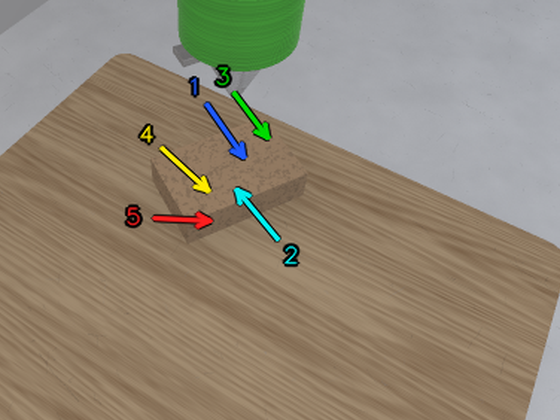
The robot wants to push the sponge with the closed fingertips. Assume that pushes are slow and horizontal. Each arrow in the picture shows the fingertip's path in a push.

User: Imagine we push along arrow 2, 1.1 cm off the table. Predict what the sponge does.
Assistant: It slides along with almost no turn.
